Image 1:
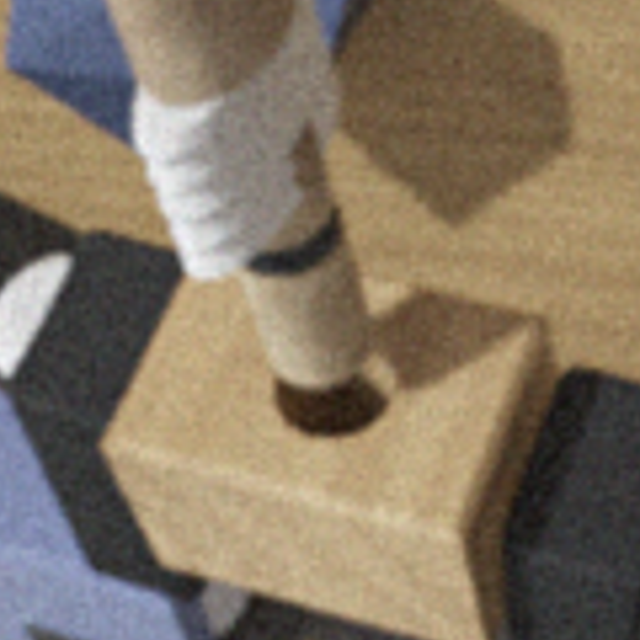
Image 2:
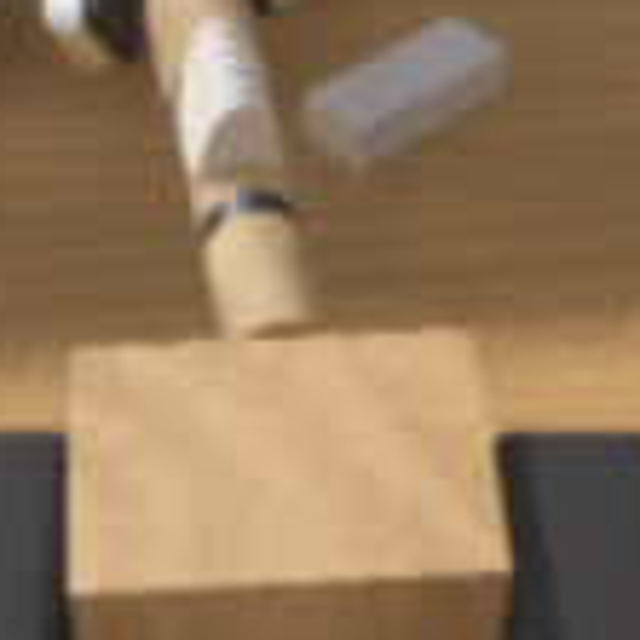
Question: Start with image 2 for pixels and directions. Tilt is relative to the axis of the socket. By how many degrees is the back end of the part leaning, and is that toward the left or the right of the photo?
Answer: 6.2°, toward the left.

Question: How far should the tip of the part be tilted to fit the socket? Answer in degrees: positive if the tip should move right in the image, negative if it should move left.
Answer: -6.2°

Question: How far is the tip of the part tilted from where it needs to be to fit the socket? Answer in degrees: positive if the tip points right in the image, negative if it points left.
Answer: +6.2°

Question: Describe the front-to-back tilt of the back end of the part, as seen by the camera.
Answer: Leaning away from the camera

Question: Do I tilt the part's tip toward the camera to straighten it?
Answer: No.

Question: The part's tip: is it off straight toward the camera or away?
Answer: Toward, by 6.0°.
